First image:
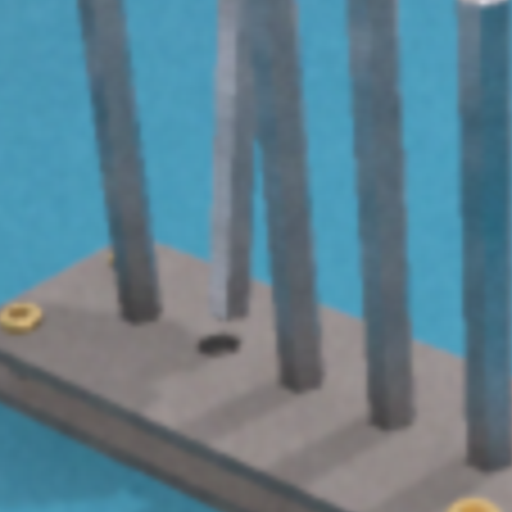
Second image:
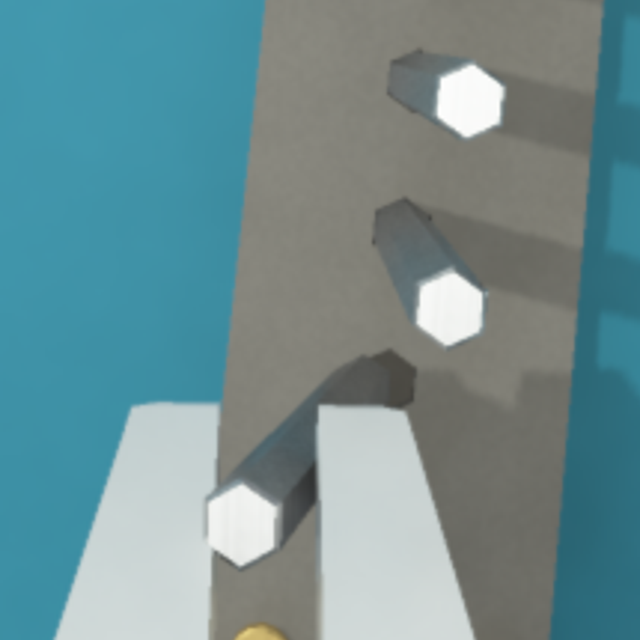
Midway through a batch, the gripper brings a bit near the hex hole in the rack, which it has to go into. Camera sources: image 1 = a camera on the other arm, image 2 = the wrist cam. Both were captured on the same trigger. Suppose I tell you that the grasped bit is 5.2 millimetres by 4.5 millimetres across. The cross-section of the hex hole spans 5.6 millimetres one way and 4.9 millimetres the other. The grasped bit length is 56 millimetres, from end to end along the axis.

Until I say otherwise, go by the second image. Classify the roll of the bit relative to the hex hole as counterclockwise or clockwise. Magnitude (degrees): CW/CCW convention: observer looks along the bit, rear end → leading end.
Counterclockwise, 5°
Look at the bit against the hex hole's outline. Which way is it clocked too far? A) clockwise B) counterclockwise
B
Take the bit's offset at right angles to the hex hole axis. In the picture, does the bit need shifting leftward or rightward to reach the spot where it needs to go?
It needs shifting rightward.
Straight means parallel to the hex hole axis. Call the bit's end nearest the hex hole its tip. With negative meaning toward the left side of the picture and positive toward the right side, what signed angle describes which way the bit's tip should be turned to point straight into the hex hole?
-9°
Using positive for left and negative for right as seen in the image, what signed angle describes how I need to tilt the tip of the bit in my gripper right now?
9°
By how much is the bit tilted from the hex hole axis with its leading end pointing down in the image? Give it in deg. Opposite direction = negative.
2
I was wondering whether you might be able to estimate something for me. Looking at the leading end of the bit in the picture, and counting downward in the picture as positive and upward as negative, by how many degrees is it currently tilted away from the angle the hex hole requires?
+2°
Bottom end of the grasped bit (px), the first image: [229, 313]
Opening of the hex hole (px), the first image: [218, 345]
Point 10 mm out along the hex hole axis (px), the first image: [210, 270]
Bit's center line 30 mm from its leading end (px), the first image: [238, 59]
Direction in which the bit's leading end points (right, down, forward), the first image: [-0.02, 0.90, 0.44]
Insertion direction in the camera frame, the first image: [0.10, 0.84, 0.53]
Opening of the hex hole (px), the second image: [386, 382]
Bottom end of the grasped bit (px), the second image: [363, 385]
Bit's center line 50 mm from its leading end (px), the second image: [260, 502]
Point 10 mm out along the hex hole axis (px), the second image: [393, 403]
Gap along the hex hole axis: 3.3 mm
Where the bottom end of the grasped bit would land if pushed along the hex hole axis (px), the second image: [361, 378]
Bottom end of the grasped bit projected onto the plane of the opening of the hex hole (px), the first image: [231, 337]
